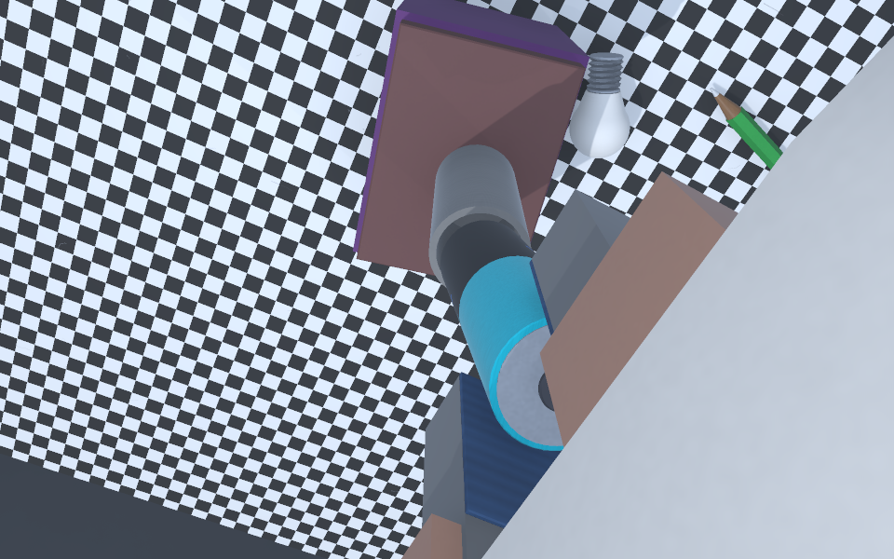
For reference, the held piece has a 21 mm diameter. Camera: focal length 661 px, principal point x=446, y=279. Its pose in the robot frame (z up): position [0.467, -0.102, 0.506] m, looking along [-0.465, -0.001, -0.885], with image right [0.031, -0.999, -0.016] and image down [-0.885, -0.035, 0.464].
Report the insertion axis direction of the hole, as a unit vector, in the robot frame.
[0.00, 0.00, -1.00]
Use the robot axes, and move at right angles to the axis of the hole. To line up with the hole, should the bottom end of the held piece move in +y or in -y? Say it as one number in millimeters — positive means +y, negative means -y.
0.6
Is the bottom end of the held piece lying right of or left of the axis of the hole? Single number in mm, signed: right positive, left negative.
0.7
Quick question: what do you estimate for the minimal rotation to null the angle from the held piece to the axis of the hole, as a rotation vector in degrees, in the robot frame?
[-7, -12, 0]
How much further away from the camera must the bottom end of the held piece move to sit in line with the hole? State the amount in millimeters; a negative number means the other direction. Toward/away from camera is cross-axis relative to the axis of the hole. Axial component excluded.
1.0
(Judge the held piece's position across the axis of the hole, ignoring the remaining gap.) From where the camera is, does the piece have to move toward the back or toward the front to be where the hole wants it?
back
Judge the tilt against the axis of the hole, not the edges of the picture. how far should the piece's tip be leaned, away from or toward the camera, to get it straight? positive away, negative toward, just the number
-11°
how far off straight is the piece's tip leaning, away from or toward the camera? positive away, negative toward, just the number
+11°
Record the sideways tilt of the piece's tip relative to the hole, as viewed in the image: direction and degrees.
Left, 8°
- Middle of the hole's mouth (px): x=480, y=254
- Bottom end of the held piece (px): x=483, y=262
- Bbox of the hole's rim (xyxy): [436, 213, 523, 292]
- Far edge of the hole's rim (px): x=482, y=292
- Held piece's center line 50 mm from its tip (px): x=530, y=335
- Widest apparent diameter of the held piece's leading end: 87 px
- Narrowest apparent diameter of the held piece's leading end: 82 px
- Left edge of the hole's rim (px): x=436, y=257
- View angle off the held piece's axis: 17°
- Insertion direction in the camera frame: [0.02, -0.46, 0.89]
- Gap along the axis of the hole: 7.1 mm
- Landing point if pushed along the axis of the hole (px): x=482, y=250
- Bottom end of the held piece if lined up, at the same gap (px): x=480, y=266
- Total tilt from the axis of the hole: 14°
